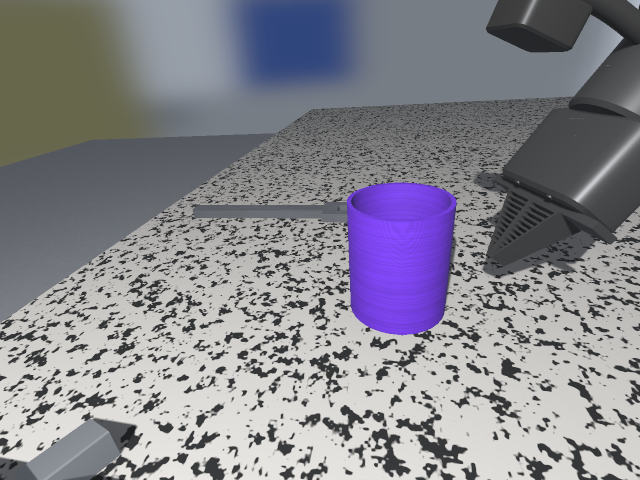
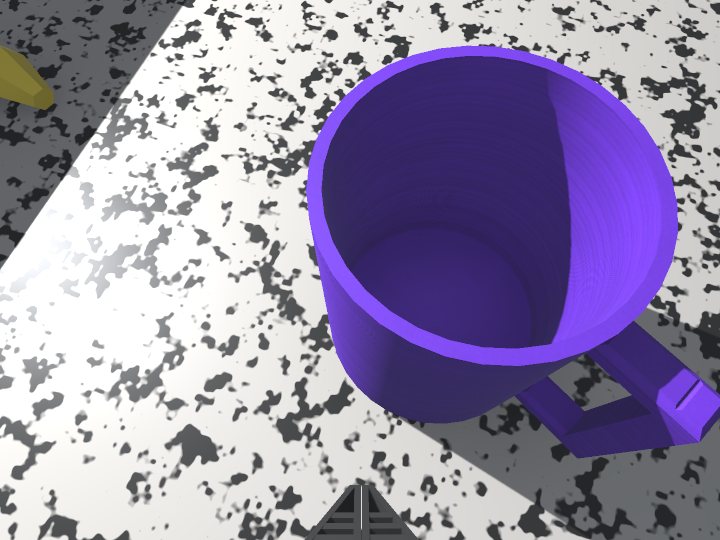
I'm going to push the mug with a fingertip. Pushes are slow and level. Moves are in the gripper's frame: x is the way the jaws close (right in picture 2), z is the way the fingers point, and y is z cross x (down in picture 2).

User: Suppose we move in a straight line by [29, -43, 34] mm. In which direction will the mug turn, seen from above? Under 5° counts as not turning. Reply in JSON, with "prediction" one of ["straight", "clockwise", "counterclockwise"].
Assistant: {"prediction": "straight"}
